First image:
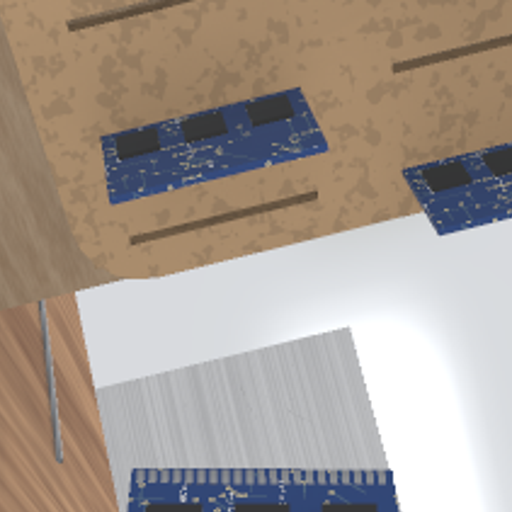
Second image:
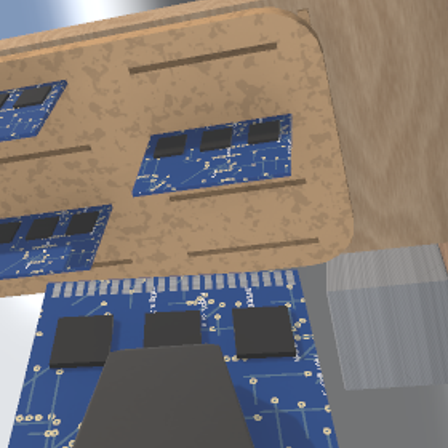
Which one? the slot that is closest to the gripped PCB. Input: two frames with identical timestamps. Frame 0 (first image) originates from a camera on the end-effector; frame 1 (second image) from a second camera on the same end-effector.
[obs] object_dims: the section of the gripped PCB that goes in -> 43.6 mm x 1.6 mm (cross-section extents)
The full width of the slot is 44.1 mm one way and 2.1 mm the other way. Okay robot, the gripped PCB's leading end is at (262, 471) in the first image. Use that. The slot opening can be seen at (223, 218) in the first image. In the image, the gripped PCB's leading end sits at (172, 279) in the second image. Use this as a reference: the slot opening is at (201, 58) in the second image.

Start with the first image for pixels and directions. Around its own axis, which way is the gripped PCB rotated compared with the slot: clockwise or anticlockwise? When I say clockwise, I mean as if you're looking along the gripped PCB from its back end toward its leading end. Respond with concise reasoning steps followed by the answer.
Across its leading end, its midline runs from (134, 471) to (390, 472)
Matched to the slot, that would run from (138, 489) to (390, 453)
So it's rolled about 11° clockwise
So: Clockwise
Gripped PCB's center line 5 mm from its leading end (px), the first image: (262, 491)
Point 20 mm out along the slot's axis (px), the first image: (235, 259)
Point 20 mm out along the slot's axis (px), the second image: (192, 91)
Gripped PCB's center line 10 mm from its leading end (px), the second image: (172, 320)
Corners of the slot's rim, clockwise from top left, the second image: (127, 68), (276, 41), (277, 48), (130, 74)
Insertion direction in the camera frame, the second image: [0.14, -0.47, 0.87]
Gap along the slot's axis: 92.4 mm
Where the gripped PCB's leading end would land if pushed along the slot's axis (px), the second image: (219, 54)
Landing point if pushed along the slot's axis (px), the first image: (199, 225)
